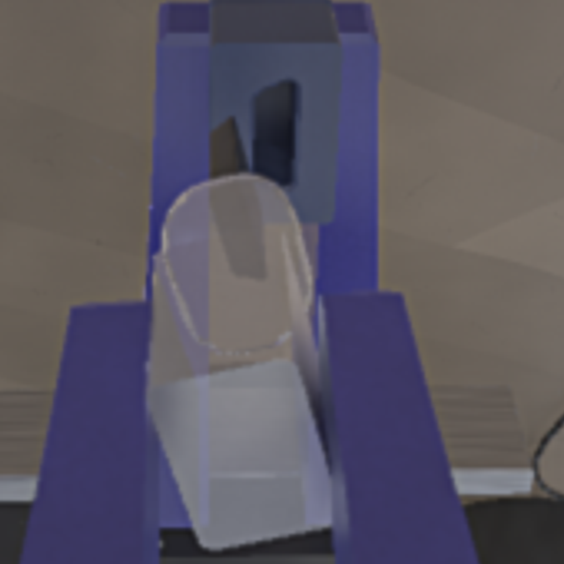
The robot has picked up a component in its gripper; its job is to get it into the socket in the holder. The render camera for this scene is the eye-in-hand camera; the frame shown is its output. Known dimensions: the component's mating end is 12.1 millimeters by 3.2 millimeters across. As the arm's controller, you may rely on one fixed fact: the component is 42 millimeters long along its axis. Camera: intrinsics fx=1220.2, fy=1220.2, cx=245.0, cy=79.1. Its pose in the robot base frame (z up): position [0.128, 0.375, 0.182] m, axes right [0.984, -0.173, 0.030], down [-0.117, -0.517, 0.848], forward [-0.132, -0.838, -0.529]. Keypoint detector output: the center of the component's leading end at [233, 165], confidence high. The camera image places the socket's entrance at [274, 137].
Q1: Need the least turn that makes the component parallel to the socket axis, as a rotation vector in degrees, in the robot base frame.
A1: [0, 0, 0]

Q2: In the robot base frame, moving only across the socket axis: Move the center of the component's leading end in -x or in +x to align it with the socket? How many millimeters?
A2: +x, 4 mm

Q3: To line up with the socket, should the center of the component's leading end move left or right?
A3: Right

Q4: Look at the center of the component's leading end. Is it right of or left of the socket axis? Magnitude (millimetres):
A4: Left, 5 mm

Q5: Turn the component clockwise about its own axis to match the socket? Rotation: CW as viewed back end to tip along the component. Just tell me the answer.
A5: Yes

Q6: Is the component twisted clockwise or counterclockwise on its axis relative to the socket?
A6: Counterclockwise

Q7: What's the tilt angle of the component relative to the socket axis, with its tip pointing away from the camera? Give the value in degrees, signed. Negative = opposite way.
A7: 0

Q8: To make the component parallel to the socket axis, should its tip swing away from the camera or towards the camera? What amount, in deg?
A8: 0 degrees

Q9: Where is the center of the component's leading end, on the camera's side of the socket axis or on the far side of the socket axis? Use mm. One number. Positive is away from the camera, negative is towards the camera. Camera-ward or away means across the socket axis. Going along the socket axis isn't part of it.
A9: -2

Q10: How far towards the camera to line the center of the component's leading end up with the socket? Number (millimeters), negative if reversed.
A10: -2

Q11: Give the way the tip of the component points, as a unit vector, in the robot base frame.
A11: [-0.10, -0.51, -0.86]

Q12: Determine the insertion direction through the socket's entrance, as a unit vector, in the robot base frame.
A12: [-0.10, -0.51, -0.86]
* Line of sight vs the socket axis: 30 degrees
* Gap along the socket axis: 9 mm
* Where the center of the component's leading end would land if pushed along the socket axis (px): [231, 123]
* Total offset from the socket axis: 5 mm
